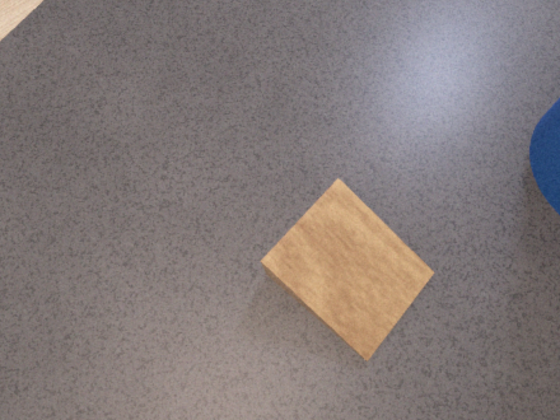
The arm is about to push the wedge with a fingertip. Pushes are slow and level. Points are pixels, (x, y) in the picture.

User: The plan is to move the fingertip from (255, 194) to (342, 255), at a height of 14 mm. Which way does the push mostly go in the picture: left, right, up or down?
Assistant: right

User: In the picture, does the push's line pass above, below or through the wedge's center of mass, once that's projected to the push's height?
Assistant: Through it

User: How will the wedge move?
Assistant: It slides along with almost no turn.
